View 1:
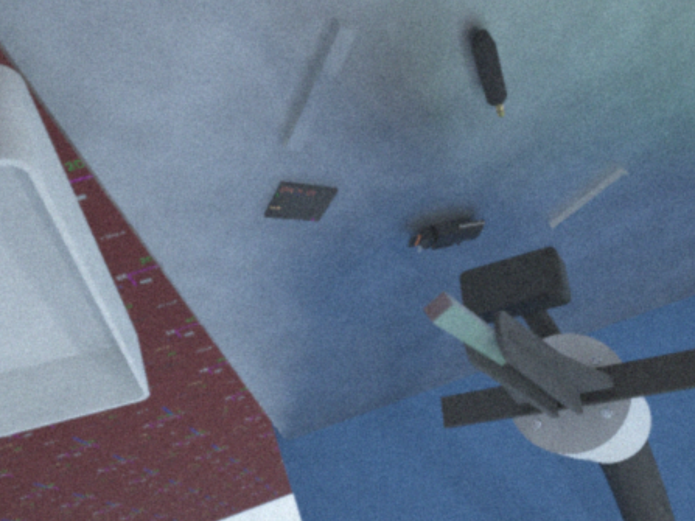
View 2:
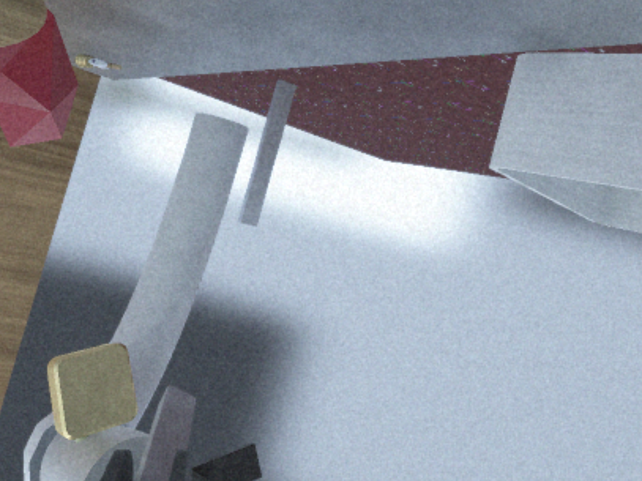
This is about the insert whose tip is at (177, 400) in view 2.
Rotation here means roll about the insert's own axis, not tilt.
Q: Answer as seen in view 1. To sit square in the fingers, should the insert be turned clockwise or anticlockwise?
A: Clockwise
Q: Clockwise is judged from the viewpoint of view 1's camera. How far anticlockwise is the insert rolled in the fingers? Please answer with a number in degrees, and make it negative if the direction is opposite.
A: +28
